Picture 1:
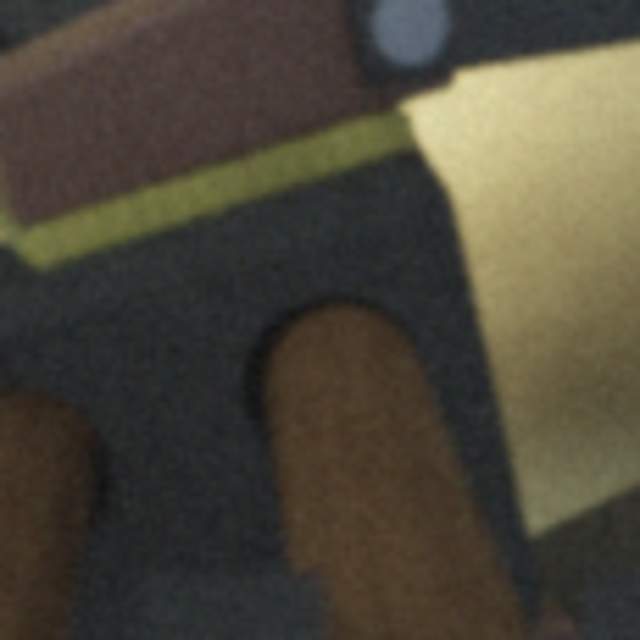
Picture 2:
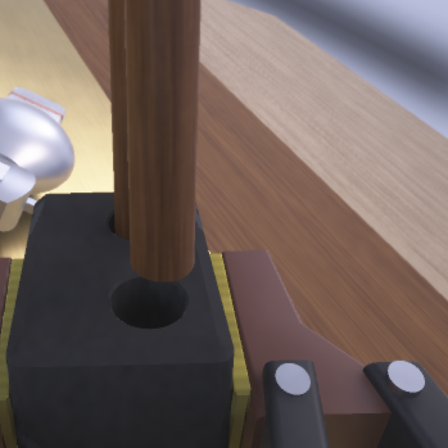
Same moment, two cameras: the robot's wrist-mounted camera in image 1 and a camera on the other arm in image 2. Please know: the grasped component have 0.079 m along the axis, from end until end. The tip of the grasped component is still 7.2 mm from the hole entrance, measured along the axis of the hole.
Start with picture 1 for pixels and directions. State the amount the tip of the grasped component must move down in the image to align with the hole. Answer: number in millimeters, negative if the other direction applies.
+2.1
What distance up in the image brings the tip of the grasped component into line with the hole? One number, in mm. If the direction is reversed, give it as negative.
-2.1
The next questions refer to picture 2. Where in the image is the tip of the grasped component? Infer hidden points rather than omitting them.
[162, 260]
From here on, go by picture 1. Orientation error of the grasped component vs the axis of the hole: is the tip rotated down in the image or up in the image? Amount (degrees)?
0°
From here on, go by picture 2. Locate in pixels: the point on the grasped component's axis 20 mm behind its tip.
[162, 132]
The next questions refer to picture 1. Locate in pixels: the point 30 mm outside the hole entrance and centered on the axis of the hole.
[367, 536]
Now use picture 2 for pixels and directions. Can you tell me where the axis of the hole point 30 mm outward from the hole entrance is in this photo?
[146, 110]
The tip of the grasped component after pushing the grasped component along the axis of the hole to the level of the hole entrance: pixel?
[162, 301]
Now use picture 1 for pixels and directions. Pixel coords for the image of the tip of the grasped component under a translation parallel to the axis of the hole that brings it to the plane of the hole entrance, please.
[336, 356]
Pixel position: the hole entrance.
[334, 390]
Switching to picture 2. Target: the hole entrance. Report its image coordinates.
[148, 299]
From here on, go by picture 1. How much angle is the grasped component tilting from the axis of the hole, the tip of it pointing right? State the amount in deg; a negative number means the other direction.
0
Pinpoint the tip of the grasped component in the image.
[343, 384]
